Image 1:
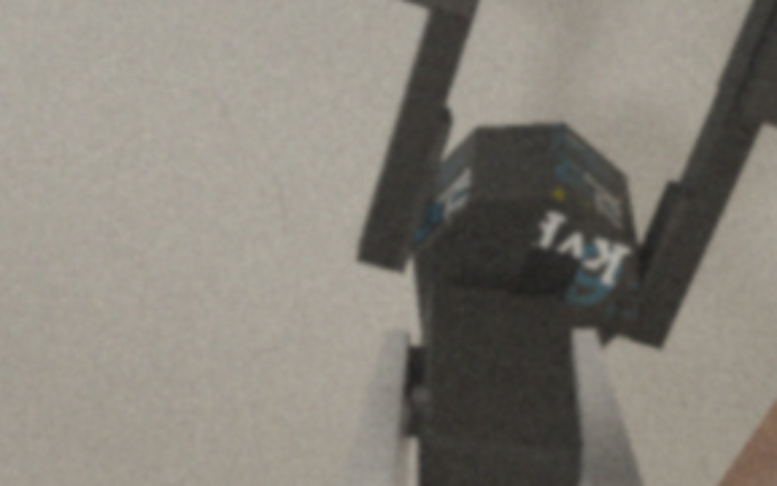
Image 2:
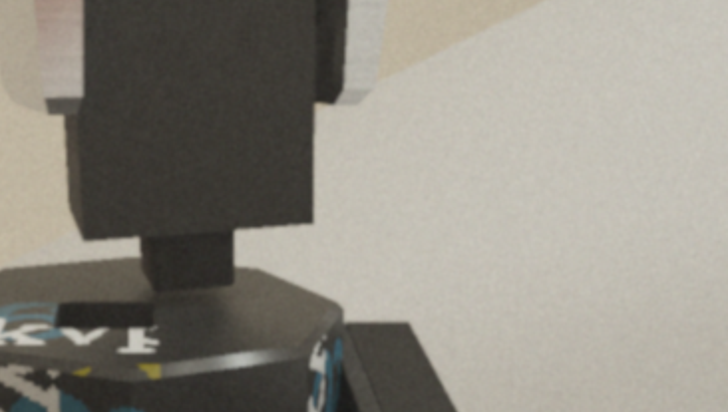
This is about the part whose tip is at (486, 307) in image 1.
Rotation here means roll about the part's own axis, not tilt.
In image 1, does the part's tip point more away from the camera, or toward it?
away
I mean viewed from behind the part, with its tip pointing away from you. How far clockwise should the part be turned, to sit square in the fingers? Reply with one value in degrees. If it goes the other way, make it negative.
-10
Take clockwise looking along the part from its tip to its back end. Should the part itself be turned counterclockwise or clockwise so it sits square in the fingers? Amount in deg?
clockwise, 10 deg
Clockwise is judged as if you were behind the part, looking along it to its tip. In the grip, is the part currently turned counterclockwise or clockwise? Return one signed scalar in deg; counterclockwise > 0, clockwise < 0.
-10
